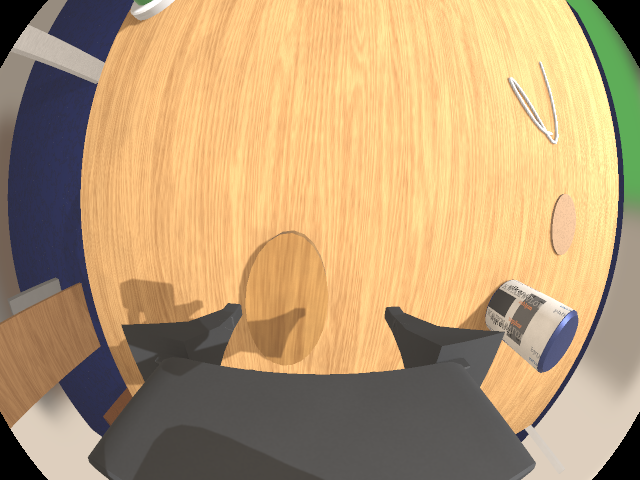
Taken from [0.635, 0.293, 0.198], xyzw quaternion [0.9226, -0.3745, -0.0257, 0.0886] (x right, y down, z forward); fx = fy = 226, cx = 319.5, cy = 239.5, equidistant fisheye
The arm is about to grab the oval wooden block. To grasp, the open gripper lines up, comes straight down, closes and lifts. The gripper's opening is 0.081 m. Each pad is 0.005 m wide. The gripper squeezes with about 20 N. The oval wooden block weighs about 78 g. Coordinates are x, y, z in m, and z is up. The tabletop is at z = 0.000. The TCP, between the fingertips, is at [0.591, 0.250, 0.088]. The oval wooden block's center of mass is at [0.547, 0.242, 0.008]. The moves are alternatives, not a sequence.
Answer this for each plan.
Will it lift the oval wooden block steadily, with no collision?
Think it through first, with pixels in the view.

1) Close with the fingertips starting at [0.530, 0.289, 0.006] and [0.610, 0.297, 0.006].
Open fingertips: [239, 282] and [291, 214]
Their height above the table: 0.006 m
Way in: clear.
The fingers overlap it by 0.010 m from their tips.
They meet a corner or a slope.
That's too steep for friction to hold.
Answer: No

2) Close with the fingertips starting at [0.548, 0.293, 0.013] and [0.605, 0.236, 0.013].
Open fingertips: [245, 268] and [337, 271]
Their height above the table: 0.013 m
Way in: clear.
The fingers overlap it by 0.003 m from their tips.
Width at the pads: 0.064 m
Once gripped, the pads press on it about 20° from head-on.
Weight: about 78 g
Center of mass: [286, 305], 0.037 m horizontally from the middle of where it's gripped
The pads can hold that.
Answer: Yes

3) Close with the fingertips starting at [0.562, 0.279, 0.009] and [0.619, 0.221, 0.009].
Open fingertips: [268, 268] and [359, 270]
Their height above the table: 0.009 m
Way in: a finger hits the oval wooden block at [258, 266].
Answer: No
